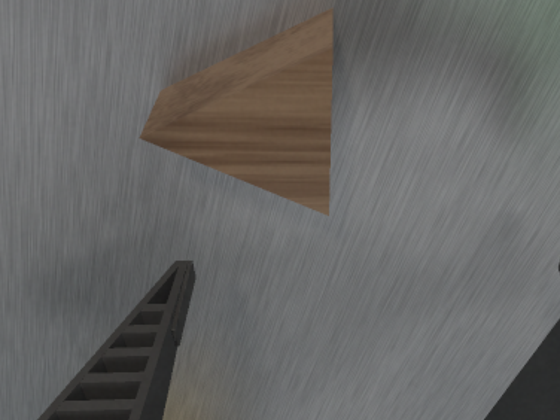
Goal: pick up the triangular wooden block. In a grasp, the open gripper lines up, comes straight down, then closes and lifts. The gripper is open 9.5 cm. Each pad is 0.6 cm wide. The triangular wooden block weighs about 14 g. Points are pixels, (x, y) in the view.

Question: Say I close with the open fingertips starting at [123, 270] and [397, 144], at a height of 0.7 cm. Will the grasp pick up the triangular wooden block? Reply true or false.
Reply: false
